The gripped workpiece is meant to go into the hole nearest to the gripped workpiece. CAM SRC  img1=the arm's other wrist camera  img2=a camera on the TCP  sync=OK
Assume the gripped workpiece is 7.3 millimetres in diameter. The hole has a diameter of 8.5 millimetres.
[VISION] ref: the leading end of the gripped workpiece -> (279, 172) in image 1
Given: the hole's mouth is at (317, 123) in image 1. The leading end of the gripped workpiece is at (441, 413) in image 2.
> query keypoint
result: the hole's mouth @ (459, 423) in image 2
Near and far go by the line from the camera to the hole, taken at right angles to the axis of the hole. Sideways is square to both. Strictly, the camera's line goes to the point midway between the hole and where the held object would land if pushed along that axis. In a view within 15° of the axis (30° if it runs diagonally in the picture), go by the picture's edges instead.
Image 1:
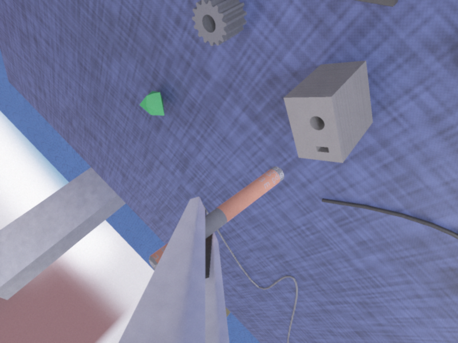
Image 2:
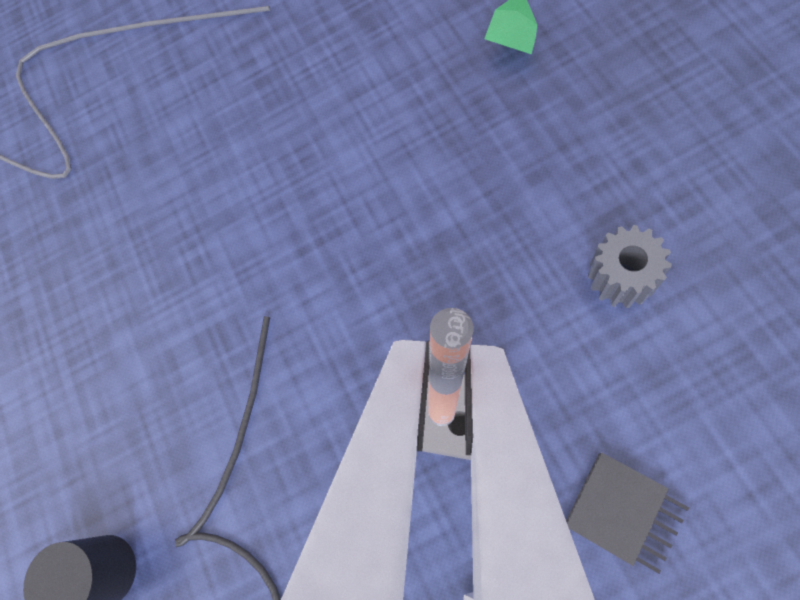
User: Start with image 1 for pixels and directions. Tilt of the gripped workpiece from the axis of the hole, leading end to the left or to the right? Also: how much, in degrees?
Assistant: Right, 9°
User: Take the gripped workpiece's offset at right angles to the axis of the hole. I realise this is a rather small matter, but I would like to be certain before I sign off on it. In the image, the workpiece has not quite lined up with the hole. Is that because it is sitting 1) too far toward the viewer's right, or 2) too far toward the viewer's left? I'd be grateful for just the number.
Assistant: 1
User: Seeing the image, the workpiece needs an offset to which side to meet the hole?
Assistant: The left
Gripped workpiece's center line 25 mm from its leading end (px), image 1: (241, 200)
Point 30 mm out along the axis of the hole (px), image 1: (288, 154)
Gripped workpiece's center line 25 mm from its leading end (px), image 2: (444, 391)
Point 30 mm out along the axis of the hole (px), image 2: (453, 414)
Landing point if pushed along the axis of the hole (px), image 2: (452, 425)
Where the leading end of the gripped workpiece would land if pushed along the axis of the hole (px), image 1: (319, 127)
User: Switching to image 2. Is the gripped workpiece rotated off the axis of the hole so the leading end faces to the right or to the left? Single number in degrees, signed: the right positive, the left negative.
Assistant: -7
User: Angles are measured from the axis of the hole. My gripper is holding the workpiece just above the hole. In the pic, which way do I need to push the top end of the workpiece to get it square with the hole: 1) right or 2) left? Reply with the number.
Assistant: 2
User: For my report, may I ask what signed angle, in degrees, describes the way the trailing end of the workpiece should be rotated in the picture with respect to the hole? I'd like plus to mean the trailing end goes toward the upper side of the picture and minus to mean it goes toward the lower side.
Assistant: -6°
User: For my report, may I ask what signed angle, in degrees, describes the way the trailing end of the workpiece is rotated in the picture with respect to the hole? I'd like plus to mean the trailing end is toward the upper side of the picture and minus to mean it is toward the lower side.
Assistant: +6°
